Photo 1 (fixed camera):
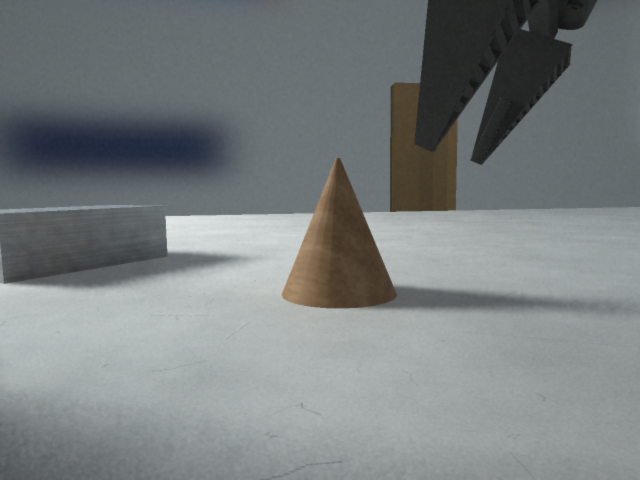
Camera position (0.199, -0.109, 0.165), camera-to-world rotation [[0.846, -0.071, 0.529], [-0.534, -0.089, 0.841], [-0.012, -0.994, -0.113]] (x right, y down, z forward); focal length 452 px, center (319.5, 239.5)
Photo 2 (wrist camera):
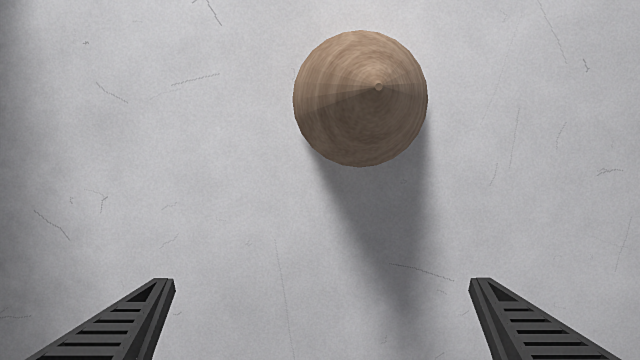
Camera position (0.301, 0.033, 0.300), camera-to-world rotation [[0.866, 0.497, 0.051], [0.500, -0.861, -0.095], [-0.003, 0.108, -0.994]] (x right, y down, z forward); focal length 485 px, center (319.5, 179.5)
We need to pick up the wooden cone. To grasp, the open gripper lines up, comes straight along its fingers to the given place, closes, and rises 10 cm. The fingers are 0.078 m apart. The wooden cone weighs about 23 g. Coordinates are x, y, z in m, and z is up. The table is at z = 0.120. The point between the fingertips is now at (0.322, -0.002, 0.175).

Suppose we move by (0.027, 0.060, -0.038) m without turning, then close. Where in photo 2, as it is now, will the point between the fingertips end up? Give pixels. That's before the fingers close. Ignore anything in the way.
(481, 135)

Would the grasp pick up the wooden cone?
No.

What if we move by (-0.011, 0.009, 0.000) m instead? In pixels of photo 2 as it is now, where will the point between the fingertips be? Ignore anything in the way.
(301, 233)
